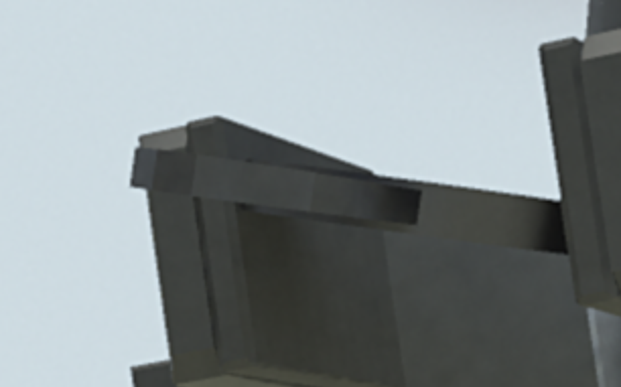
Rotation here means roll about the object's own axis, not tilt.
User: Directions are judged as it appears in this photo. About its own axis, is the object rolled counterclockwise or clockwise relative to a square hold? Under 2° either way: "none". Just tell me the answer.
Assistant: clockwise

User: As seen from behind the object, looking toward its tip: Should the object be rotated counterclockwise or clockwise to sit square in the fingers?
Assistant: clockwise

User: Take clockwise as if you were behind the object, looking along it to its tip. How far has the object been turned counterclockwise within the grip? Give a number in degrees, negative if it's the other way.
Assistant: +19
